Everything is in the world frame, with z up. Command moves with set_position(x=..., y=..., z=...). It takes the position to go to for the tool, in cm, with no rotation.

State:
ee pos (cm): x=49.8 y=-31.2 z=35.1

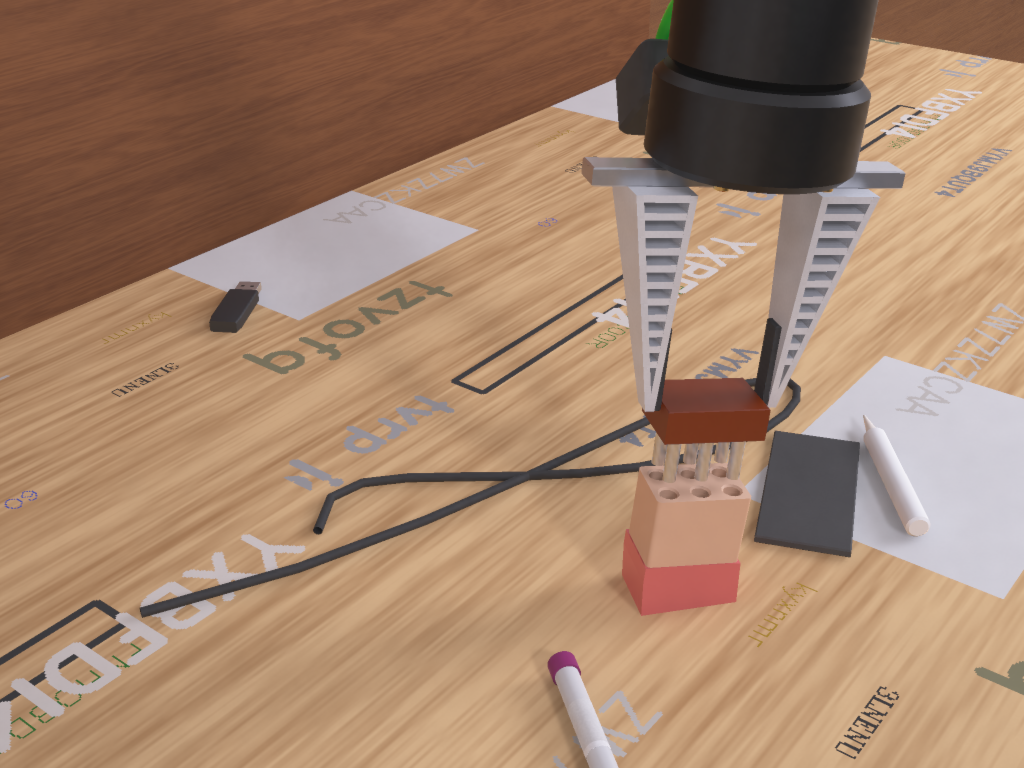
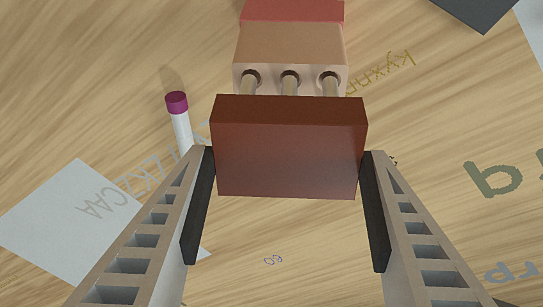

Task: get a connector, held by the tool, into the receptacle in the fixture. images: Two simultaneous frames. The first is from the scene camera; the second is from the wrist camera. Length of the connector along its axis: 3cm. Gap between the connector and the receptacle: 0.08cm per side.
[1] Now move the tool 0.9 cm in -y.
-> set_position(x=49.8, y=-32.1, z=35.1)
